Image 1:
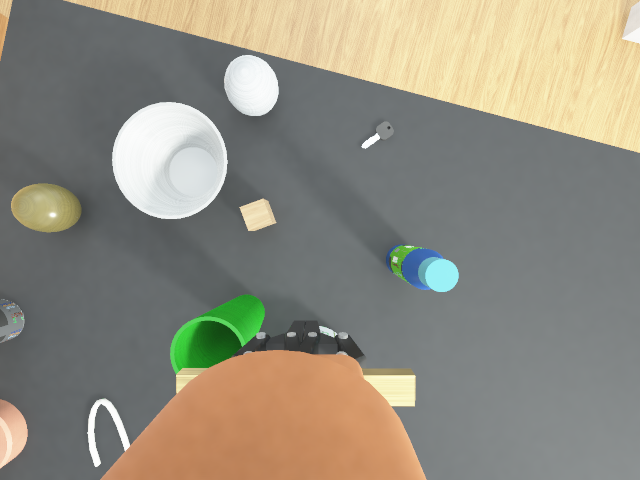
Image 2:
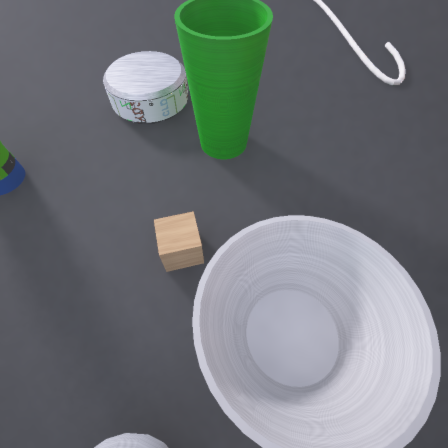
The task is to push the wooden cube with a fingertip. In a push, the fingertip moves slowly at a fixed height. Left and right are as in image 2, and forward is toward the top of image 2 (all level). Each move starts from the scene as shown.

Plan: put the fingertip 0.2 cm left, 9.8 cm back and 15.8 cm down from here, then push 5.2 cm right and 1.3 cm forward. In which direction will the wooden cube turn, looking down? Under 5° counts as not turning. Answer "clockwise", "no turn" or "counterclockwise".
no turn

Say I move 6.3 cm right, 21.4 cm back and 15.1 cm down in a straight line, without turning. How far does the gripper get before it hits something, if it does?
About 24.7 cm

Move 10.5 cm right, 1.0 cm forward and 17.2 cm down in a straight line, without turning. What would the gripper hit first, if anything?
The cup

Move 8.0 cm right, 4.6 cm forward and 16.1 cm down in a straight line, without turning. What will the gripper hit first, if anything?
The cup
